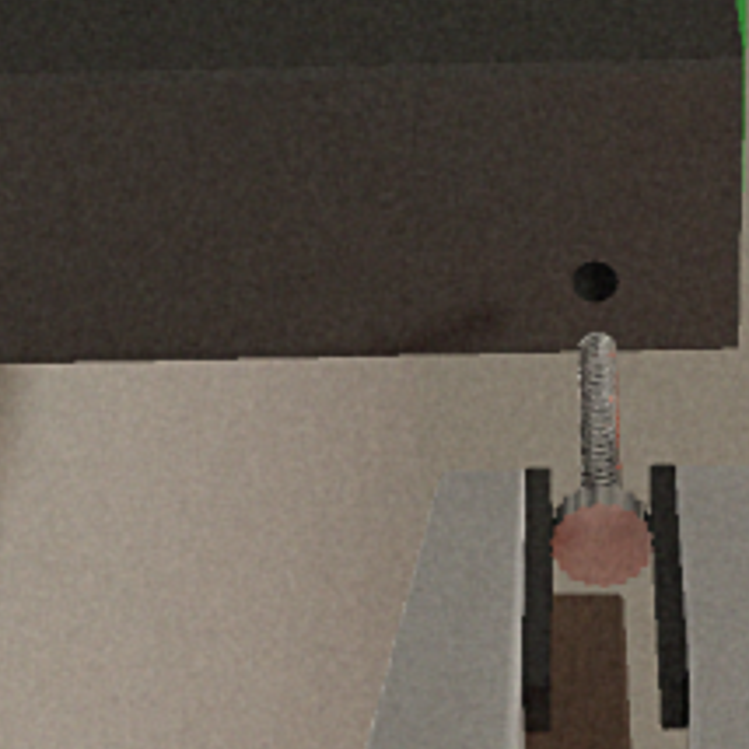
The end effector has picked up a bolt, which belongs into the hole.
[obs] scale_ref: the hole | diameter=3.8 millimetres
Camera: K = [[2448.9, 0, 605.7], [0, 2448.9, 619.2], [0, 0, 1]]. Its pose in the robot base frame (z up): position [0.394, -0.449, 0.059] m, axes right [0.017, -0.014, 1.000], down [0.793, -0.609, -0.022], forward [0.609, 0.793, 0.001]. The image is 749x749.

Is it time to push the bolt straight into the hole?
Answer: Yes. It's lined up and straight, so slide it straight in.
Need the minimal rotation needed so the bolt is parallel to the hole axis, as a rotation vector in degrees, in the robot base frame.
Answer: [0, 0, 0]
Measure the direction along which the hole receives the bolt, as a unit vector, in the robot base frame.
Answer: [0.00, 1.00, 0.00]
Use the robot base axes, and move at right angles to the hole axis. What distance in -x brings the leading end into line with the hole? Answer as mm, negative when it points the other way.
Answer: 0
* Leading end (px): [597, 347]
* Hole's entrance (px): [595, 282]
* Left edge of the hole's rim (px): [571, 282]
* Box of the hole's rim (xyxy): [571, 261, 618, 302]
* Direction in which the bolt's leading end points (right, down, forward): [-0.02, -0.61, 0.80]
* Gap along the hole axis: 11 mm
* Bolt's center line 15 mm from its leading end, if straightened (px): [599, 455]
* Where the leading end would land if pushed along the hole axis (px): [595, 278]
